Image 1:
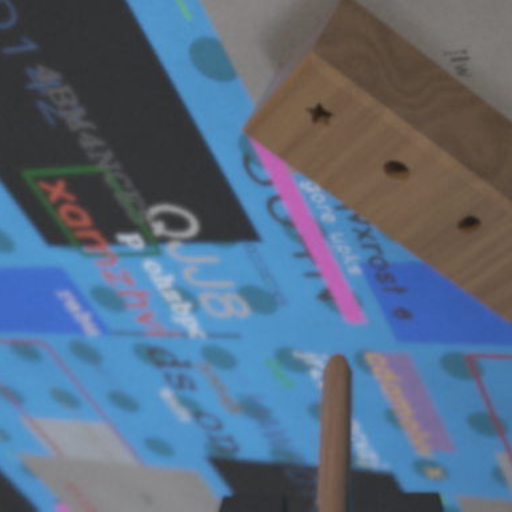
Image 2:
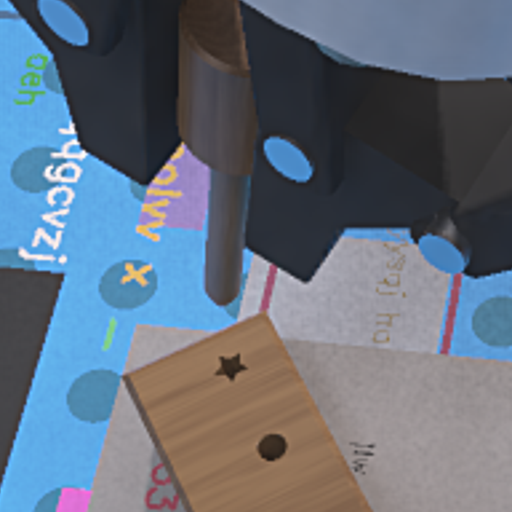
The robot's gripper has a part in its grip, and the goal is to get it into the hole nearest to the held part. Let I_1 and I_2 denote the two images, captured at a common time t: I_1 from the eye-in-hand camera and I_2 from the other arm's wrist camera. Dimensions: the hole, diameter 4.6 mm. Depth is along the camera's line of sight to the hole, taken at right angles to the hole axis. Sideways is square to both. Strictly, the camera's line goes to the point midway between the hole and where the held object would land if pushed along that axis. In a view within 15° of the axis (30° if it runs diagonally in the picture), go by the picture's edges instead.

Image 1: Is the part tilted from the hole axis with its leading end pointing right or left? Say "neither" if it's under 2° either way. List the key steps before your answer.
Leading end at [337, 359]
20 mm back along its center line: [334, 477]
If it were straight, that would be at [288, 480]
The difference has a component of 41.2 px right
At about 7.73 px/mm, that's 41.2 / 7.73 = 5.3 mm
Its rear end leans asin(5.3 / 20) = 15° that way, so its leading end points left
Answer: Left
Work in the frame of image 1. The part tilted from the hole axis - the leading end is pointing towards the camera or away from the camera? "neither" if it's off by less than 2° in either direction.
Away
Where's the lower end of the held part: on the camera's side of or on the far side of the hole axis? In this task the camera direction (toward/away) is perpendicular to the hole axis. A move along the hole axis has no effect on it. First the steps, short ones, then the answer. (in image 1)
Image 1: leading end at [337, 359], hole at [396, 171]
Image 2: leading end at [221, 297], hole at [271, 447]
Let g be the gap along the axis, d the offset away from image 1's camera, and s the offset to the right in image 1
s ≈ 2.9 mm
In image 1 it looks 28.0 mm out along the axis: 0.73 g + 0.69 d - 0.01 s = 28.0
In image 2 it looks 3.6 mm across the axis (right is positive): -0.95 d + 0.3 s = 3.6
Solving: g = 41.1 mm, d = -2.9 mm
Answer: Camera's side
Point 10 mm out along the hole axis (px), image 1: [379, 211]
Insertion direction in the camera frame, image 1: [0.30, -0.68, 0.67]
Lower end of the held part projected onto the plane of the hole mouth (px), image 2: [297, 445]
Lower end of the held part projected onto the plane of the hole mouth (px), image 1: [416, 167]
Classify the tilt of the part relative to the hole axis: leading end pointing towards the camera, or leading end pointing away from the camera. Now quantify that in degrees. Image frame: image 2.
Away, 12°
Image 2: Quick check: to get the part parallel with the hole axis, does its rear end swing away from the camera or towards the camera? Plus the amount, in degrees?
Away, 12°
